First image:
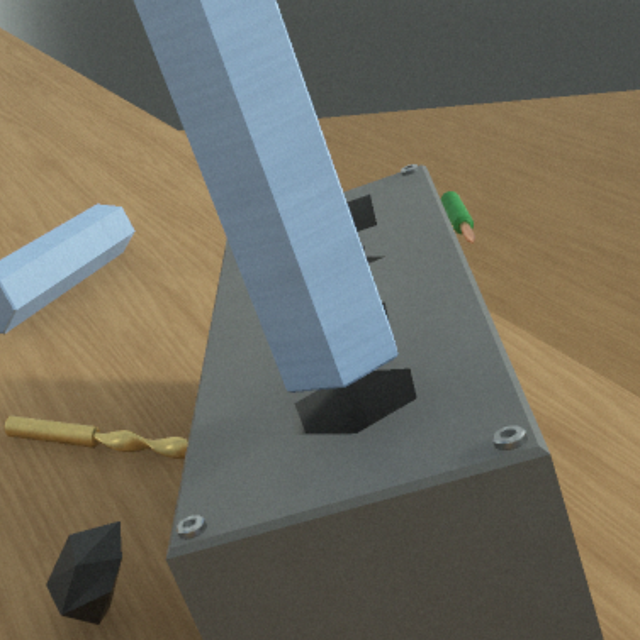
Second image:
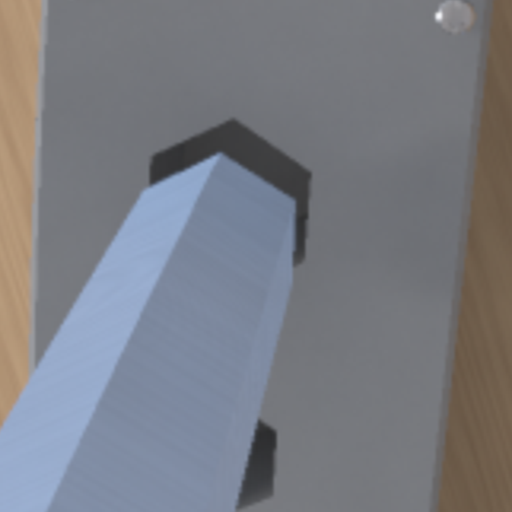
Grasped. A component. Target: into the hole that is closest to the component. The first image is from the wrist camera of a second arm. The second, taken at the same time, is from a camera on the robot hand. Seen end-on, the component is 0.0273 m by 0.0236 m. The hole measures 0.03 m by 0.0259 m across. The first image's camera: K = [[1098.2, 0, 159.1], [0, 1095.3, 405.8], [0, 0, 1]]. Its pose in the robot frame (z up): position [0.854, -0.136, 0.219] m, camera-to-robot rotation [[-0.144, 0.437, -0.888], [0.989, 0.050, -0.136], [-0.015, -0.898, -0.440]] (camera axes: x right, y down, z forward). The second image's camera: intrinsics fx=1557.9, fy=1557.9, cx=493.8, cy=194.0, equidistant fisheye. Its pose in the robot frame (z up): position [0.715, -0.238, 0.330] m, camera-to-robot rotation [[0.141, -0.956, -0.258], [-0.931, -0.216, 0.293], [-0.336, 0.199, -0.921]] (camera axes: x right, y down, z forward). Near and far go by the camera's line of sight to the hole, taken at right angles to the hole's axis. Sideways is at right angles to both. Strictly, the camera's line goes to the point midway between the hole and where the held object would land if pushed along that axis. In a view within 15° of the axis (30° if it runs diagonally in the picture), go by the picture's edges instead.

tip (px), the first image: (341, 364)
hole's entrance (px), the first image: (353, 401)
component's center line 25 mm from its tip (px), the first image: (301, 256)
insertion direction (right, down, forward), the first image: [0.37, 0.85, 0.37]
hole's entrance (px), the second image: (227, 209)
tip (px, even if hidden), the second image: (218, 235)
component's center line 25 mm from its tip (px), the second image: (194, 293)
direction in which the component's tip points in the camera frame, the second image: [-0.03, -0.29, 0.96]
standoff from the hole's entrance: 7.9 mm
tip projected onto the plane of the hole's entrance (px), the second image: (226, 222)
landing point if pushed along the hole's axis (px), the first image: (353, 396)
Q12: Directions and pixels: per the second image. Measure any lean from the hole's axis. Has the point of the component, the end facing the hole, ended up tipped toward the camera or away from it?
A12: Toward the camera
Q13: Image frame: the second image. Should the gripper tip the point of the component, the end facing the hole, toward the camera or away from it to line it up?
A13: Away from it
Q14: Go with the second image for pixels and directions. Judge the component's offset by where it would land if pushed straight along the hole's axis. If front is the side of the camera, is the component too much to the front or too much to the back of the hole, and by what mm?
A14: Too much to the back, 2.0 mm.
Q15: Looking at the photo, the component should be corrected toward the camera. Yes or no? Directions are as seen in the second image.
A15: Yes
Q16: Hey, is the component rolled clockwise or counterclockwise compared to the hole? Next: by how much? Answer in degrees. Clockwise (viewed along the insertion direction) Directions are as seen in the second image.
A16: 1.8° counterclockwise
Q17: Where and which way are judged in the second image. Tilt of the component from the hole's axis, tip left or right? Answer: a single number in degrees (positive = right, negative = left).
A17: -1.7
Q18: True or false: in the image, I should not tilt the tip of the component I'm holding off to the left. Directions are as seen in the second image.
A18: True
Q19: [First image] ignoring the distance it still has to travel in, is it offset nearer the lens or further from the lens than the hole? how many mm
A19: further from the lens, 2.1 mm
